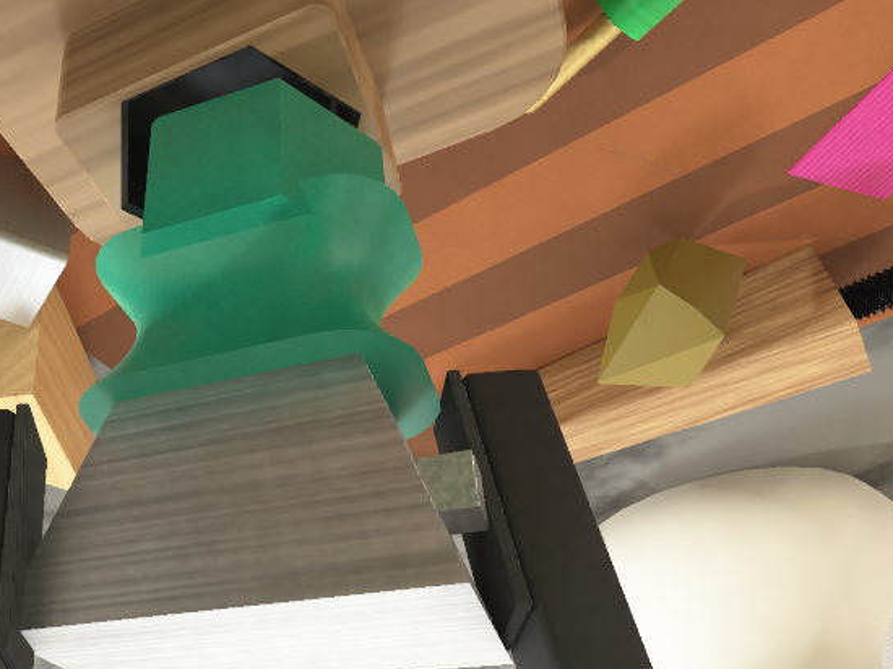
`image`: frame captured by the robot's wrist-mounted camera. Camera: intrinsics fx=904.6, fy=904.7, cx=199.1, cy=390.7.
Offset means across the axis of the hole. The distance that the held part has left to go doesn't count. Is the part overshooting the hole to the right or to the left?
right
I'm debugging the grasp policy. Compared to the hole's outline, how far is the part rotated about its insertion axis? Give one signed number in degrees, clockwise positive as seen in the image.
2°
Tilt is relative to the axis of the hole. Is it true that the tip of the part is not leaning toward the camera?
No
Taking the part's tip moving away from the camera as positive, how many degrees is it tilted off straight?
-5°
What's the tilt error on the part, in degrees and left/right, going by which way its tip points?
4° right
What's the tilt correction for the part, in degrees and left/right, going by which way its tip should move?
4° left
